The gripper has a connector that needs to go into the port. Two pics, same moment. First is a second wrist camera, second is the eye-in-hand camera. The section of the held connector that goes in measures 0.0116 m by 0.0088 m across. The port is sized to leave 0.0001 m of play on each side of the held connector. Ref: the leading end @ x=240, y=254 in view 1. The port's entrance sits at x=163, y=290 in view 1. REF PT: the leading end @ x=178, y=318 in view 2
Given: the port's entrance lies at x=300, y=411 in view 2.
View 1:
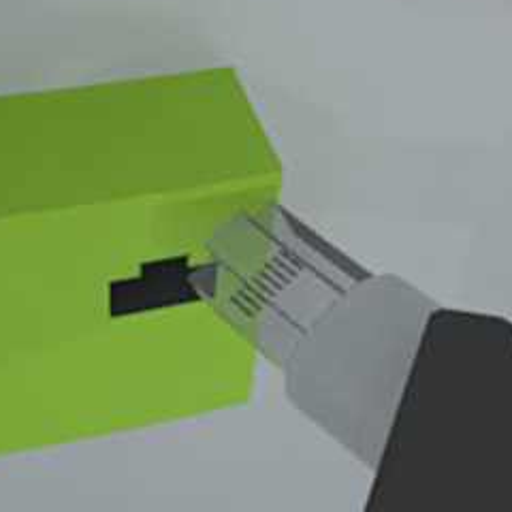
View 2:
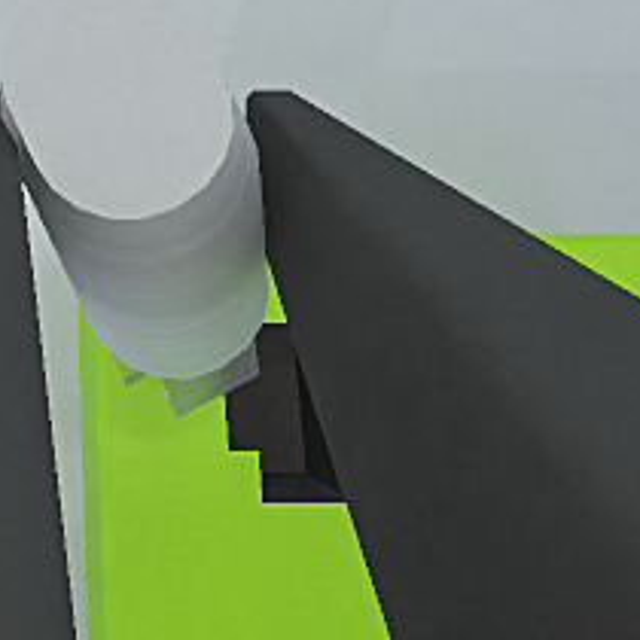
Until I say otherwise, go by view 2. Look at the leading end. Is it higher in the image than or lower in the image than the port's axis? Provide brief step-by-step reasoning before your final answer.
Leading end at x=178, y=318, port at x=300, y=411
Gap along the axis ≈ 4.0 mm
Pushed straight in, it lands at x=170, y=316
Its miss has a component of 94.6 px up in the image
Scale that way ≈ 14.88 px/mm
Offset = 94.6 / 14.88 = 6.4 mm
Answer: higher
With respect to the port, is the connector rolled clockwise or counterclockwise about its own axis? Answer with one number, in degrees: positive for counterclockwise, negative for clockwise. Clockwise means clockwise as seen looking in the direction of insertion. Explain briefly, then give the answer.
Across its leading end, its midline runs from x=125, y=346 to x=231, y=290
Matched to the port, that would run from x=118, y=320 to x=239, y=317
So it's rolled about 24° counterclockwise
Answer: 24
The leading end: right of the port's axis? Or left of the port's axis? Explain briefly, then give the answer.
Leading end at x=178, y=318, port at x=300, y=411
Gap along the axis ≈ 4.0 mm
Pushed straight in, it lands at x=170, y=316
Its miss has a component of 123.5 px left
Scale that way ≈ 13.27 px/mm
Offset = 123.5 / 13.27 = 9.3 mm
Answer: left
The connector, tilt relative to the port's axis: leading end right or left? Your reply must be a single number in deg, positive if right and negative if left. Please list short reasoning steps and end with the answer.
Leading end at x=178, y=318
30 mm back along its center line: x=133, y=161
If it were straight, that would be at x=266, y=340
The difference has a component of 115.2 px left
At about 18.61 px/mm, that's 115.2 / 18.61 = 6.2 mm
Its rear end leans asin(6.2 / 30) = 12° that way, so its leading end points right
Answer: 12
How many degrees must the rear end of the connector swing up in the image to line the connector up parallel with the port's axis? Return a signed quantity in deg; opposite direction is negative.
-17
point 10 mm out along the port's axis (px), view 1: x=196, y=367
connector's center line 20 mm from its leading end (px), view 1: x=384, y=369
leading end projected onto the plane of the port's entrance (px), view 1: x=226, y=224
